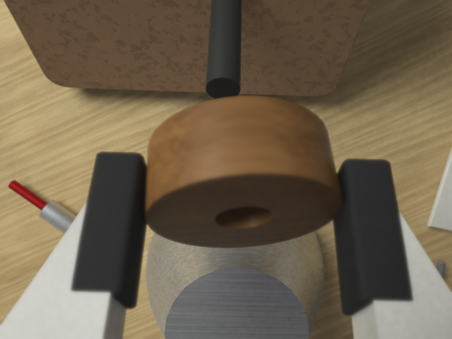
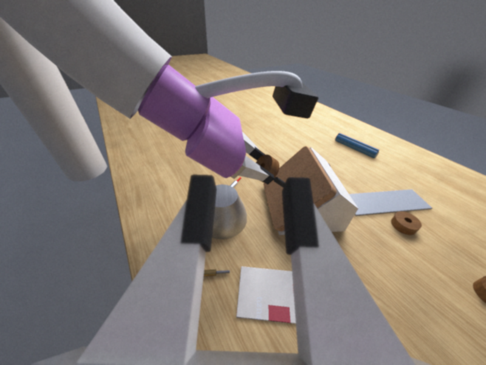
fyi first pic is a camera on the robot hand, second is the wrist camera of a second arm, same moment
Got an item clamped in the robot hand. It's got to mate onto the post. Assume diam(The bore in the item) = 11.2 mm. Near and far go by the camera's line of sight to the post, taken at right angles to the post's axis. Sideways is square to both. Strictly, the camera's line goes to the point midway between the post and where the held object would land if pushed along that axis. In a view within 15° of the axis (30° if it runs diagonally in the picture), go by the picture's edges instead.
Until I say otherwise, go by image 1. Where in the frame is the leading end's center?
(238, 150)
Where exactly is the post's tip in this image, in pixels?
(223, 89)
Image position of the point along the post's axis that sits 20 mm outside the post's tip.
(220, 160)
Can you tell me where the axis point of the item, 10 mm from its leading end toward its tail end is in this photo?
(241, 194)
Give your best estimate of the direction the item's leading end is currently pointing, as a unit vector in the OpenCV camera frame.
[-0.06, -0.88, 0.47]
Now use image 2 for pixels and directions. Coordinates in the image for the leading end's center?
(269, 171)
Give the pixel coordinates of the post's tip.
(275, 179)
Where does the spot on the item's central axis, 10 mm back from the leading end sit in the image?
(264, 168)
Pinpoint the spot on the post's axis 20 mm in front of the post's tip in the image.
(266, 172)
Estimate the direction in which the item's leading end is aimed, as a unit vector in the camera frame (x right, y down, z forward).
[0.74, 0.39, 0.55]
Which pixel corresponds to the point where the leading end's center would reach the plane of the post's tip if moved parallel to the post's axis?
(279, 178)
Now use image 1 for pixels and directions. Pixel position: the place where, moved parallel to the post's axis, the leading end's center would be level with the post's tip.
(239, 71)
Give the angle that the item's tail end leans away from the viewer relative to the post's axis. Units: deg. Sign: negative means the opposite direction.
0
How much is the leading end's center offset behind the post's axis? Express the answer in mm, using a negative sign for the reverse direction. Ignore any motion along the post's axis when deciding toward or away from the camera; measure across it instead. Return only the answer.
-7
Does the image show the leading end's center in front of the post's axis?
Yes
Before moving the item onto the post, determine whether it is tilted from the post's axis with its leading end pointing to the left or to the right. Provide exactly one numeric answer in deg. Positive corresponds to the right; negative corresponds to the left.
-5
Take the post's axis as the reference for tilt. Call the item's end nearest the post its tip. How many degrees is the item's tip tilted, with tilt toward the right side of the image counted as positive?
-5°
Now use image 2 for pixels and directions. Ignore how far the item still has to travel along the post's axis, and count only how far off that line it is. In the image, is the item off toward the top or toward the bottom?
Top
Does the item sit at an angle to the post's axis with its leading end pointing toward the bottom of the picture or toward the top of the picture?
Up
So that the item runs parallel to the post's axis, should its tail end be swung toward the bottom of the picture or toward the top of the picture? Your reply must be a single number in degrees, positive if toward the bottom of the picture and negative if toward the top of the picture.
-2
